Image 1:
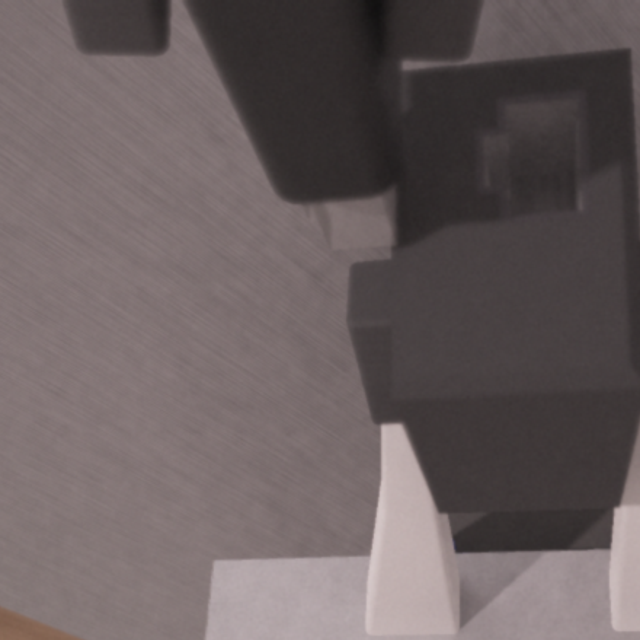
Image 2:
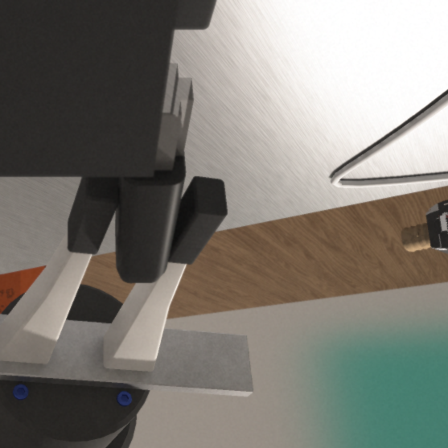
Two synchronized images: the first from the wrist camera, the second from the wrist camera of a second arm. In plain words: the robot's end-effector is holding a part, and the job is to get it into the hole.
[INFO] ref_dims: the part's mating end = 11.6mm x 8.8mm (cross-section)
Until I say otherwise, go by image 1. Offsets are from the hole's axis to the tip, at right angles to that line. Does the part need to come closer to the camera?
No.

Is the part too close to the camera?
Yes.

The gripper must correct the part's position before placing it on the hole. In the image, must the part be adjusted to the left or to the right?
To the right
